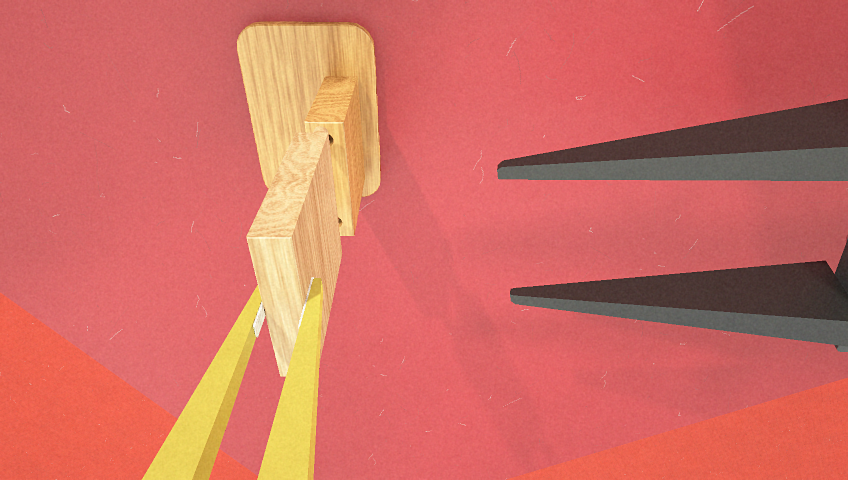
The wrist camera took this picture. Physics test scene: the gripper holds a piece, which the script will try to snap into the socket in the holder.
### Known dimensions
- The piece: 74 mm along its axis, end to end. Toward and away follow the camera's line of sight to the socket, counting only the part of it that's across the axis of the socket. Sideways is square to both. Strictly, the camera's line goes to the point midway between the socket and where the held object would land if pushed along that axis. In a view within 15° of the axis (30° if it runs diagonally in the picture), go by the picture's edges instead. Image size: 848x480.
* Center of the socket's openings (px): [331, 183]
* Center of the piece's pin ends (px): [326, 177]
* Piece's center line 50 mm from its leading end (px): [302, 258]
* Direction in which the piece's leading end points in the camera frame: [0.00, -0.59, 0.81]
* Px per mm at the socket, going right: 2.6
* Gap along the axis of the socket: 5.0 mm
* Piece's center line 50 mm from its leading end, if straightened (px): [302, 258]
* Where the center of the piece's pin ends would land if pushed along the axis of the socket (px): [328, 171]

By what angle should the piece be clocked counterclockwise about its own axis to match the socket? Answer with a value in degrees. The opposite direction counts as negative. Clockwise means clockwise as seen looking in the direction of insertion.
0

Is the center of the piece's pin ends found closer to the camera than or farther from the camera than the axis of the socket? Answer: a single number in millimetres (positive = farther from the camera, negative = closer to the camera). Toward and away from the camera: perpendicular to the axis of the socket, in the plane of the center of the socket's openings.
-5.1

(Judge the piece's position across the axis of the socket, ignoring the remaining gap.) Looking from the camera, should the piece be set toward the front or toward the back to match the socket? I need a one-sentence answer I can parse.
It should be set toward the back.

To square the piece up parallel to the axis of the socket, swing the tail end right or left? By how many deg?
0°
